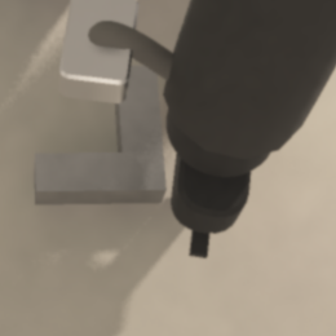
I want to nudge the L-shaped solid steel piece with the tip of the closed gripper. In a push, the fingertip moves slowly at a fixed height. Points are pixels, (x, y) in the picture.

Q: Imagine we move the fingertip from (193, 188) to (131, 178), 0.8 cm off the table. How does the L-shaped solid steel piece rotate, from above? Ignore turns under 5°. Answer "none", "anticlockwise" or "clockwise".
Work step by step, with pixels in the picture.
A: In the picture, it goes mostly left.
The center of mass is at (115, 150).
The push's line passes below the center of mass.
Pushing left, below the center of mass, turns it clockwise.
Answer: clockwise
